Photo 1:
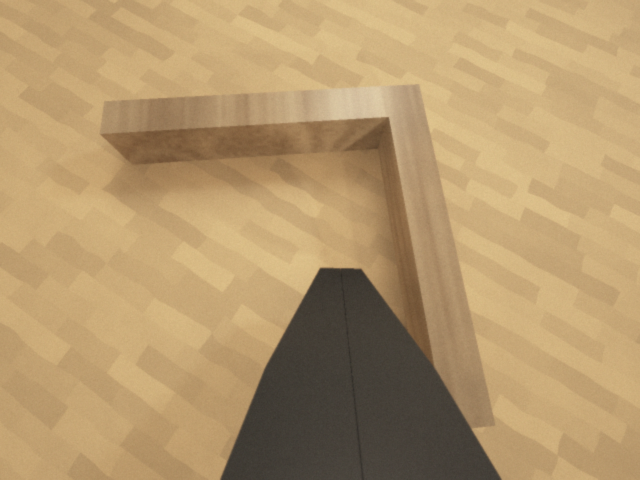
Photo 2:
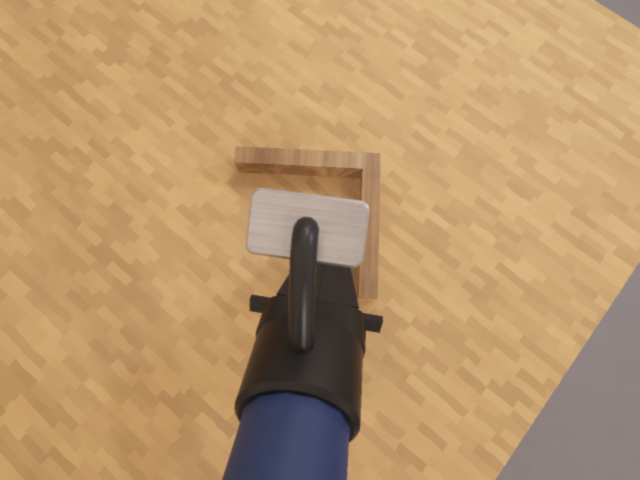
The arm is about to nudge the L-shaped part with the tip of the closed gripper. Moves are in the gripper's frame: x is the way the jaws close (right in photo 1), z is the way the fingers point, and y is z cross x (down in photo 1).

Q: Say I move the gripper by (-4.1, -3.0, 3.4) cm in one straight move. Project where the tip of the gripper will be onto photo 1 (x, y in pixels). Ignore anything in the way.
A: (242, 173)

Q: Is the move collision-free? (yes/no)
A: yes

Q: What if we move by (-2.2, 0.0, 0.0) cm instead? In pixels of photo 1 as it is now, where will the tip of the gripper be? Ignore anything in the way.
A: (281, 281)
